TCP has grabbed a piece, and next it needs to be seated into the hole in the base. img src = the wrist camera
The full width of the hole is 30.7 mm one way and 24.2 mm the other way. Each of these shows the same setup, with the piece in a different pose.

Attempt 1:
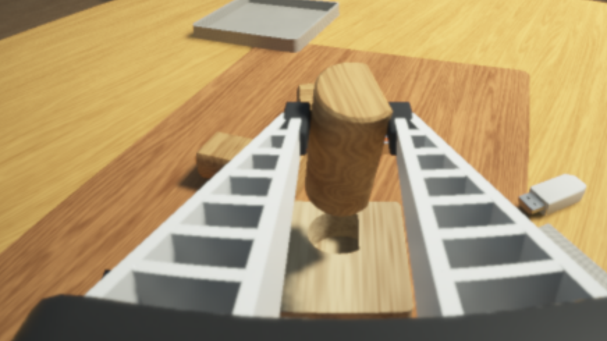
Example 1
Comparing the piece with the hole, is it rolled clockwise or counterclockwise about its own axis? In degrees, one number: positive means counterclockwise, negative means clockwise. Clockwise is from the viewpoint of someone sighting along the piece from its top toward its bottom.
20

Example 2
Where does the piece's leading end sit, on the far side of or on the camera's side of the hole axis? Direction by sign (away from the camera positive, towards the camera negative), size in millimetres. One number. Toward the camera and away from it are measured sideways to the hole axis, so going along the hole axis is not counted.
-4.3

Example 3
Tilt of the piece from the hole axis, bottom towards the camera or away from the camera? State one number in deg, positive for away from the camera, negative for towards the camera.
17

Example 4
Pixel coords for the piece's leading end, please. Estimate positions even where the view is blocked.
[339, 188]

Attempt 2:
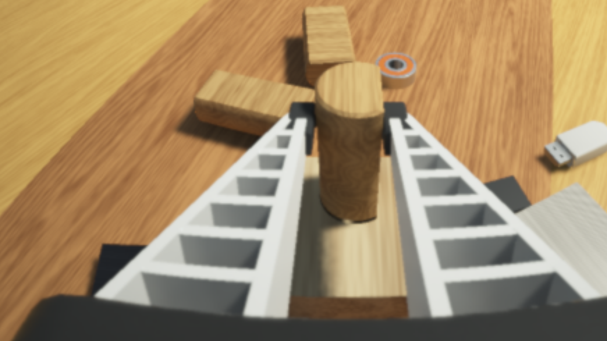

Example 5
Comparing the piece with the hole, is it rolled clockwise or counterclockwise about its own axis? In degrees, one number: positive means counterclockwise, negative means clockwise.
0

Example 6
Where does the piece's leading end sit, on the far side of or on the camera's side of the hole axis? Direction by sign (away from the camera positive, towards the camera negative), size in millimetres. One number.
0.0

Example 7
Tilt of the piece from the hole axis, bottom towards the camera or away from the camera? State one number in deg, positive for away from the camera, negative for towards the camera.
0

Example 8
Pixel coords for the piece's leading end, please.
[355, 194]
